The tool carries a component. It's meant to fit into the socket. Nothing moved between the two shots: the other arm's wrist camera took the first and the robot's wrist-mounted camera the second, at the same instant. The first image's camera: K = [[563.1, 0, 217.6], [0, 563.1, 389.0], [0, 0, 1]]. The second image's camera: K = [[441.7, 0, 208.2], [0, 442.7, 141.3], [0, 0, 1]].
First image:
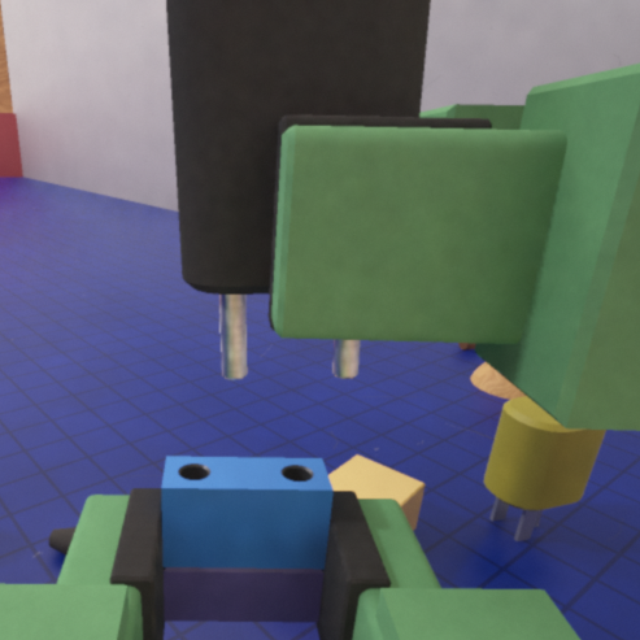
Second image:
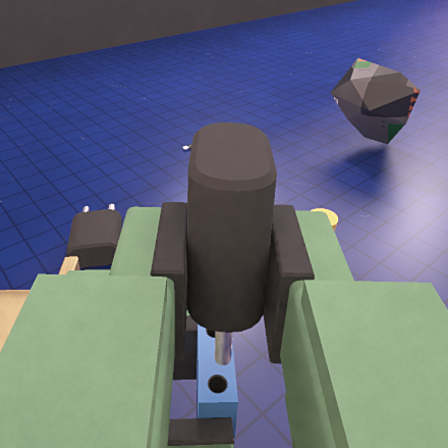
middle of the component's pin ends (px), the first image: (289, 375)
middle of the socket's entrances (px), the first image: (245, 472)
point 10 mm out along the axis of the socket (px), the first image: (248, 423)
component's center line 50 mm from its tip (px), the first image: (294, 40)
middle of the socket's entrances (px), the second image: (216, 355)
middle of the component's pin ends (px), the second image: (222, 330)
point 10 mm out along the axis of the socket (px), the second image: (217, 332)
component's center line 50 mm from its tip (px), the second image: (230, 171)
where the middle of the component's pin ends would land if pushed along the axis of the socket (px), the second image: (220, 375)
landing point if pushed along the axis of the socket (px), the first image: (282, 470)

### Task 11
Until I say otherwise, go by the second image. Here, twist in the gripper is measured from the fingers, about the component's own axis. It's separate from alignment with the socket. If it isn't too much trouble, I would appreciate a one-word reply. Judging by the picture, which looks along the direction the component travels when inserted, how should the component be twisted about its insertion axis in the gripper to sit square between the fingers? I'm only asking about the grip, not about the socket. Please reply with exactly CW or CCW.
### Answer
CCW

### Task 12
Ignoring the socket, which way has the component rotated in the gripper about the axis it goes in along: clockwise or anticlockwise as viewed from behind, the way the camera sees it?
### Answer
clockwise

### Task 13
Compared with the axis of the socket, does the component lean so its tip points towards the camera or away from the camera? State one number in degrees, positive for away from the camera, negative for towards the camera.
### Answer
-3.0

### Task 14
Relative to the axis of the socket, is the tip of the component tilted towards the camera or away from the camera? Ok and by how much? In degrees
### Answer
towards, 3.0 degrees

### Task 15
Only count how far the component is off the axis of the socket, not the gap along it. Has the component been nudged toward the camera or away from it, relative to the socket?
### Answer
Toward it

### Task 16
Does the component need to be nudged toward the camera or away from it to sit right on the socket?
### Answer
Away from it

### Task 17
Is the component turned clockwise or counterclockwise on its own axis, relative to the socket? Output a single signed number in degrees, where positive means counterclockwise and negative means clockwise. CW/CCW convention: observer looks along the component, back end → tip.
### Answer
-3.6

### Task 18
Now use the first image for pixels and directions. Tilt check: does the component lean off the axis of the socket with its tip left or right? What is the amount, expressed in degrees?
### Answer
right, 3.0 degrees
